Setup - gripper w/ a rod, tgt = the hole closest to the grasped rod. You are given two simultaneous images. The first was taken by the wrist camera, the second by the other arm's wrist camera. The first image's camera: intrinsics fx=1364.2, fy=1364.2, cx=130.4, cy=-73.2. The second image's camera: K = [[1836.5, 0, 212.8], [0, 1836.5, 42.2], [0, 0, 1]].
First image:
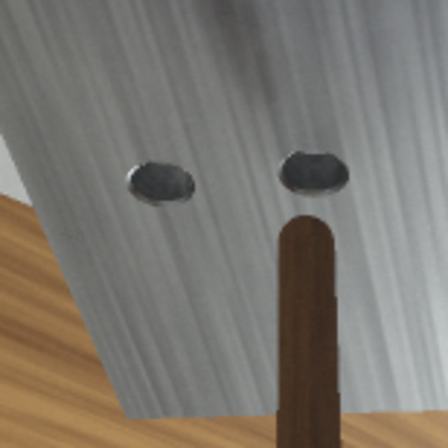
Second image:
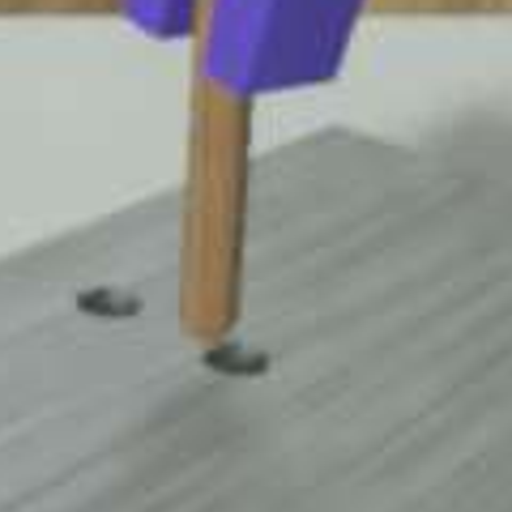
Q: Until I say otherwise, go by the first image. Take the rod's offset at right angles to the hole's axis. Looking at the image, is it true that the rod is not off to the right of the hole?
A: Yes
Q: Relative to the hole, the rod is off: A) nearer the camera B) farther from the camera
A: B
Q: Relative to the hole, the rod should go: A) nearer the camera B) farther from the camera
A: A
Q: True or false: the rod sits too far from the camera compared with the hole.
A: True
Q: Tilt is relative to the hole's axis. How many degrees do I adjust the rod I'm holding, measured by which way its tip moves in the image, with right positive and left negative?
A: 1.9°
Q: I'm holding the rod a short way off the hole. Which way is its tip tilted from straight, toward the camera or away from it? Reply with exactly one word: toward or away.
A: toward
